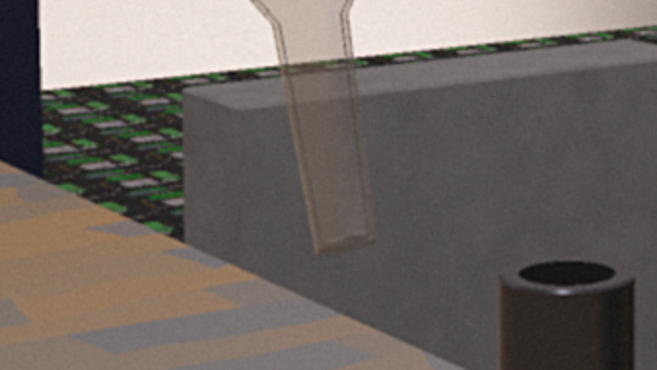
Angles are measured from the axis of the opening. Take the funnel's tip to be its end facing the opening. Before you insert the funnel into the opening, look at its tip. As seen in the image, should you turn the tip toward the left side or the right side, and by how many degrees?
The left side, 9 degrees
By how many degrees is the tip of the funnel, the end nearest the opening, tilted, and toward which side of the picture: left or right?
9° to the right
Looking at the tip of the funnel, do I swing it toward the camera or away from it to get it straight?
Away
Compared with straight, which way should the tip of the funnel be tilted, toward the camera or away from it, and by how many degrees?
Away from the camera, 5°
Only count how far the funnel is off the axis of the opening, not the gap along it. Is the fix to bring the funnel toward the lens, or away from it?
Away from the lens, 10.3 mm.
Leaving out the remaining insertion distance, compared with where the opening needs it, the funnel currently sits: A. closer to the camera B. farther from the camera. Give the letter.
A
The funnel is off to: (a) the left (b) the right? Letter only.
a
